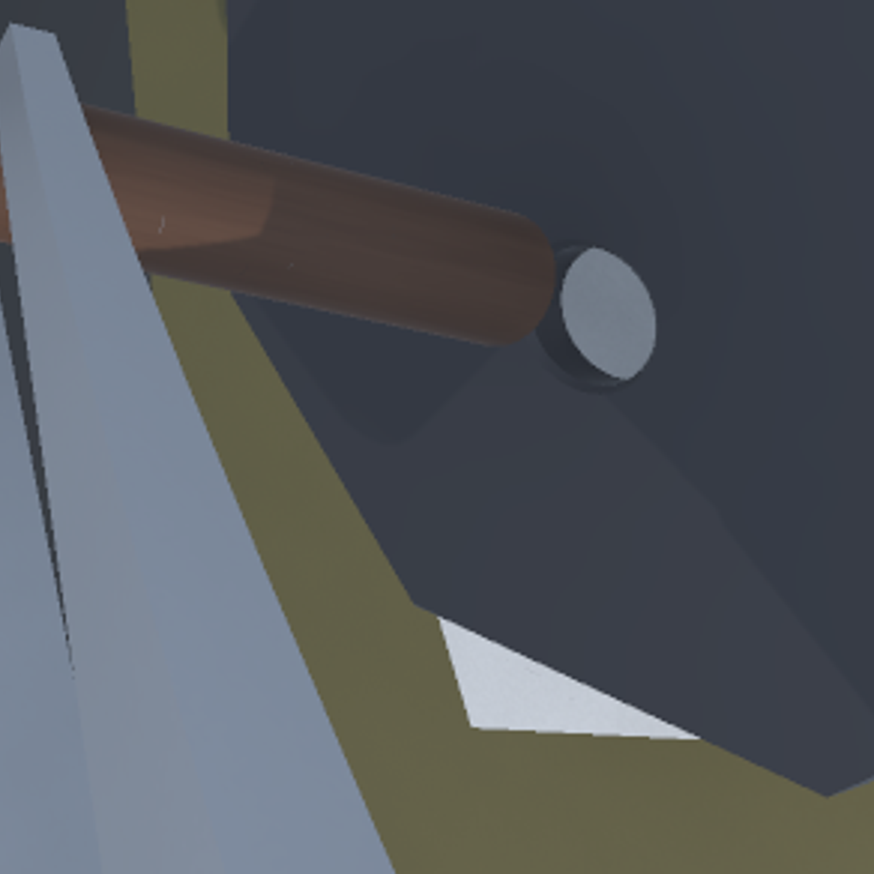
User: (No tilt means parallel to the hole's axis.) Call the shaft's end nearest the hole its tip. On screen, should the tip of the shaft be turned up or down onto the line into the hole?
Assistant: up
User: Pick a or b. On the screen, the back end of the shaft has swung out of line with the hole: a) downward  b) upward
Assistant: b
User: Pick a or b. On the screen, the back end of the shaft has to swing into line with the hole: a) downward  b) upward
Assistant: a
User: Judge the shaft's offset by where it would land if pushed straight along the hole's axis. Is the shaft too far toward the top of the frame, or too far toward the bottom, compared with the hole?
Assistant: Too far toward the top
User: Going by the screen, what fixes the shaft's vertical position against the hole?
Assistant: Bring it lower
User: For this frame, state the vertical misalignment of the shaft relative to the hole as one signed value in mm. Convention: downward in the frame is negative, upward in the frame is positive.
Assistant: +5.6 mm
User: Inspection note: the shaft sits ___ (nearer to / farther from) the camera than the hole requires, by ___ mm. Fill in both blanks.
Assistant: Farther from, 1.9 mm
